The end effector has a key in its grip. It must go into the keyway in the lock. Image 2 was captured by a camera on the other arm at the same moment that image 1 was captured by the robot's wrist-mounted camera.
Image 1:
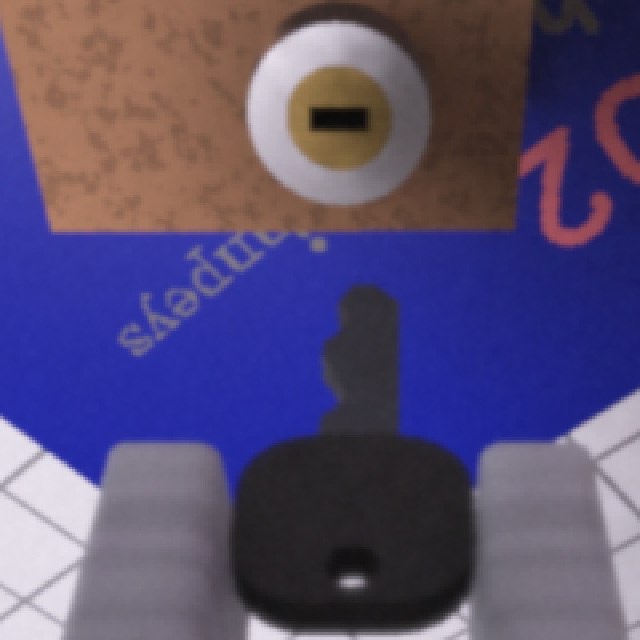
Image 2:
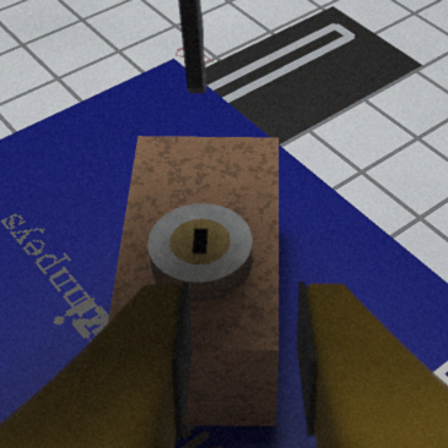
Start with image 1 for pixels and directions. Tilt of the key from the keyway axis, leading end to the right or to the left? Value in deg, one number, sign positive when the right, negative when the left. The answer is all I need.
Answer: 0

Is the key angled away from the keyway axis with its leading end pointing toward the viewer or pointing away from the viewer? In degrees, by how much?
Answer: Toward, 1°

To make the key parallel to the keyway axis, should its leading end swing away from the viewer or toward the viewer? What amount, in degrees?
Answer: Away, 1°

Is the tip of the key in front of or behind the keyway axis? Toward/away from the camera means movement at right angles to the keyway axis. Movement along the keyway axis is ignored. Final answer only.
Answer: In front
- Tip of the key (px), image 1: [364, 296]
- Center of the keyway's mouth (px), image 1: [339, 119]
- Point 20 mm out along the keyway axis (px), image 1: [333, 201]
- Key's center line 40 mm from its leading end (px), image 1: [351, 612]
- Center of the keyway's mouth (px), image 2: [200, 241]
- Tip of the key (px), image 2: [197, 89]
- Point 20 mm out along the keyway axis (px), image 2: [194, 172]
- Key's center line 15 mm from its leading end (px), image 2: [190, 8]
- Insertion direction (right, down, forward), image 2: [0.00, 0.61, 0.80]
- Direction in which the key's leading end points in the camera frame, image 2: [0.01, 0.61, 0.79]
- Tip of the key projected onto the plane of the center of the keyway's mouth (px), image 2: [210, 255]
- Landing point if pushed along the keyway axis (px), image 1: [370, 100]
